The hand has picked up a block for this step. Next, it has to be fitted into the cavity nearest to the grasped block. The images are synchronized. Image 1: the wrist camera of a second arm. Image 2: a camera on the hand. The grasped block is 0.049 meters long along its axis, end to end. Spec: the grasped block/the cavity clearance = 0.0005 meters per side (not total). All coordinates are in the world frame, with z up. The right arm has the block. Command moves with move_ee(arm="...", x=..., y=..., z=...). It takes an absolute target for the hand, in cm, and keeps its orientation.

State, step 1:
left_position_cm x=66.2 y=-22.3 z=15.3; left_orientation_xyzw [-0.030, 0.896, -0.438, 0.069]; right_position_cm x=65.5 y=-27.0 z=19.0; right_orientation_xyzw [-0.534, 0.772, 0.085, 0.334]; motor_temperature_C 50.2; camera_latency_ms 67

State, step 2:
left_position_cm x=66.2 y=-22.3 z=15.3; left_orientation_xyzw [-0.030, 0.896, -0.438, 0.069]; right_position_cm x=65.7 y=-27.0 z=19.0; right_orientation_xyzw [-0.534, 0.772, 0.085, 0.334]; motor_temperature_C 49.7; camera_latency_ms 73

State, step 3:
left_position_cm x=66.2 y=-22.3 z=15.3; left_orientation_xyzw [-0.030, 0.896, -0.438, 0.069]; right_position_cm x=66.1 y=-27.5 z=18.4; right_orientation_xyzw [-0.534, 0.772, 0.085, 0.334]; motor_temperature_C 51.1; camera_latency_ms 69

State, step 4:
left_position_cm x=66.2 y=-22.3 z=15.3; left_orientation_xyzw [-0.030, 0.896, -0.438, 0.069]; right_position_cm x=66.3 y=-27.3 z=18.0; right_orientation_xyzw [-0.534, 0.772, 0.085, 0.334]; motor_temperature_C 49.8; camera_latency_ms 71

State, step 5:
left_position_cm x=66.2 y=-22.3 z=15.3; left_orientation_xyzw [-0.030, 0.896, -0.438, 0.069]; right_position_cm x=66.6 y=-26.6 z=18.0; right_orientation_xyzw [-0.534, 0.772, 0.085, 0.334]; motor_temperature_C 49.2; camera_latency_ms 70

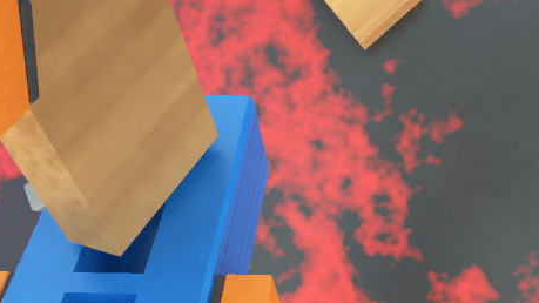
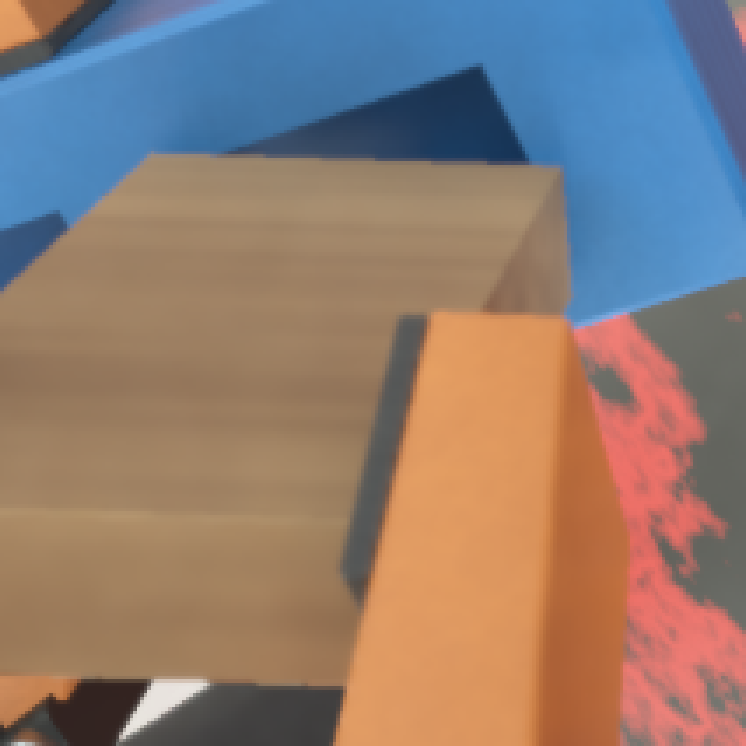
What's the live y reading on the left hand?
-22.3 cm
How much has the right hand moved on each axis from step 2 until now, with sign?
x=0.9 y=0.4 z=-1.0
